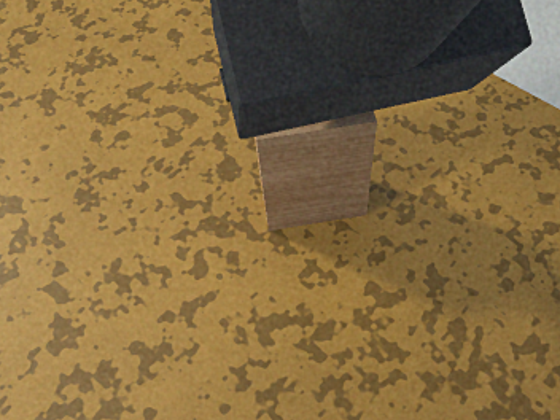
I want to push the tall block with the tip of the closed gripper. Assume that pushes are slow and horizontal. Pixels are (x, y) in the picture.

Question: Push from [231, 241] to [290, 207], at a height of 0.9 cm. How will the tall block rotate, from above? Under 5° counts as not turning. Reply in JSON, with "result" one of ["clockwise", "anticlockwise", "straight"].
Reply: {"result": "straight"}
